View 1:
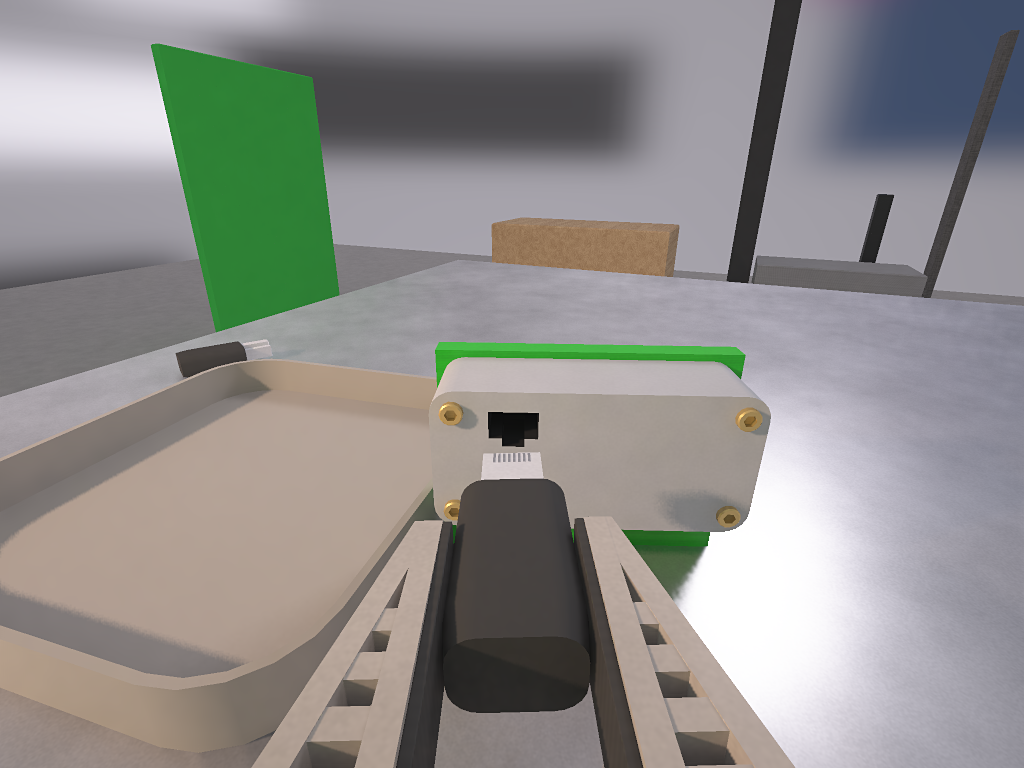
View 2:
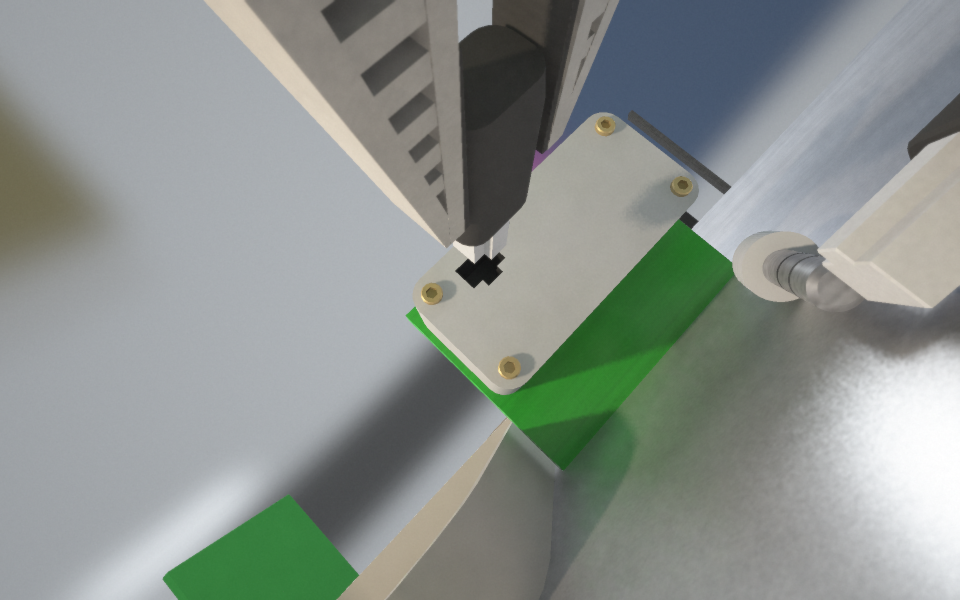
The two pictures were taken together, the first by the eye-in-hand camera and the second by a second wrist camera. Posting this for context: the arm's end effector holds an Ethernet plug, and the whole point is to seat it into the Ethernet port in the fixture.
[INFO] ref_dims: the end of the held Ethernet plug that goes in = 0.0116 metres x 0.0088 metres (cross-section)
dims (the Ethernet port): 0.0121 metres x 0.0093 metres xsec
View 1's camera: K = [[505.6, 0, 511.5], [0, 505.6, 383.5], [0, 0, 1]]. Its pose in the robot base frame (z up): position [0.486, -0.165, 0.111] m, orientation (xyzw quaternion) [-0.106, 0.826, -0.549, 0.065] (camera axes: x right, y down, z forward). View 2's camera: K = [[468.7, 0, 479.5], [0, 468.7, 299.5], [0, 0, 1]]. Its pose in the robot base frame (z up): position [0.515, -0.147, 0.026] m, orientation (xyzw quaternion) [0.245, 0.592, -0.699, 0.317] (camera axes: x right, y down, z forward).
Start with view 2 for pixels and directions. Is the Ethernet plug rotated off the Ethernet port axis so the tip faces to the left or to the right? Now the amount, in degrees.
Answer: 0°
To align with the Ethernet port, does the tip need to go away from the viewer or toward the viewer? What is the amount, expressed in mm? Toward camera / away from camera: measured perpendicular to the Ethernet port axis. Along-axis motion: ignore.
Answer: 0 mm
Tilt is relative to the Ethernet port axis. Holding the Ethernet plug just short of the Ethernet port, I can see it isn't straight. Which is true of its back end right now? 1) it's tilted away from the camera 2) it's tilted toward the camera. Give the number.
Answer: 1
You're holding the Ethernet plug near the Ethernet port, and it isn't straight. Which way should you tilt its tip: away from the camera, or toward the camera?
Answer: away
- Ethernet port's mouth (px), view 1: (513, 425)
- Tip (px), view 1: (512, 466)
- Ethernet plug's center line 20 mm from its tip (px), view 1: (513, 525)
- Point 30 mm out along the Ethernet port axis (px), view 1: (509, 500)
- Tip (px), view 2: (481, 237)
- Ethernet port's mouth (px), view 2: (480, 264)
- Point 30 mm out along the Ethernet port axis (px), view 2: (480, 215)
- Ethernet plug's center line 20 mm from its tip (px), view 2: (481, 191)
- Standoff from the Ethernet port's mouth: 18 mm
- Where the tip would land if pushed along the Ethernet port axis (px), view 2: (480, 263)
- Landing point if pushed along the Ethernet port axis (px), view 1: (514, 425)
